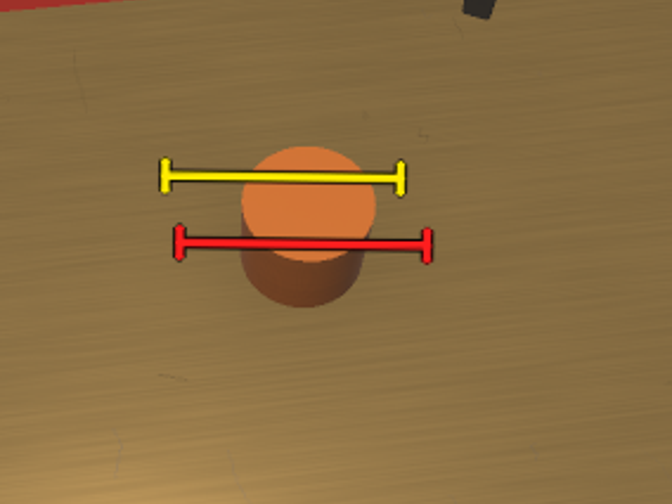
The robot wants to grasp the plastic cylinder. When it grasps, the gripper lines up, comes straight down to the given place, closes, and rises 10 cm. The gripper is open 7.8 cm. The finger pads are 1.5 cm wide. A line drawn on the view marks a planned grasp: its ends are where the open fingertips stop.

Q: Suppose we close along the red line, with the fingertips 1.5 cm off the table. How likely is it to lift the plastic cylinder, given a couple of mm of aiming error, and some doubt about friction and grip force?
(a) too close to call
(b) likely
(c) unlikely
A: b
